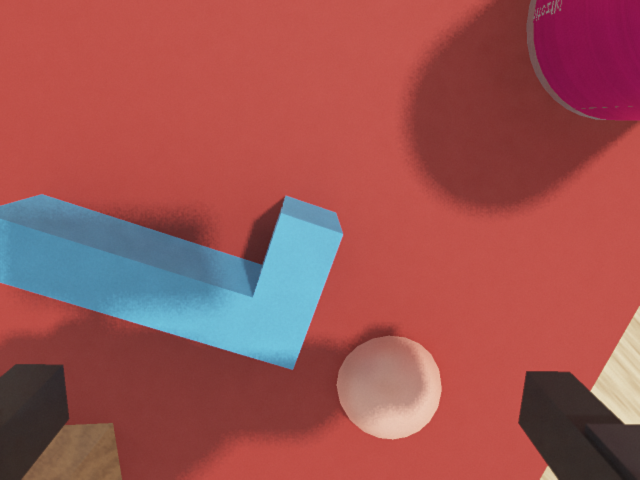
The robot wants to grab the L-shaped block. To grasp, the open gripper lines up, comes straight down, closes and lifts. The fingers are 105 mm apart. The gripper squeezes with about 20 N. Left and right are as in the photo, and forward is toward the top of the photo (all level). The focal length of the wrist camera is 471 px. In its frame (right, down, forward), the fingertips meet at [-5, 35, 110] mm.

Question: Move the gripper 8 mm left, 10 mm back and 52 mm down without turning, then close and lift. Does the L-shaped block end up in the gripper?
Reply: No.

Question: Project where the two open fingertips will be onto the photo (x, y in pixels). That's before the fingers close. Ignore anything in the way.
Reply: [121, 333] and [427, 338]

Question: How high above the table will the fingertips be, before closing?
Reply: 22 mm
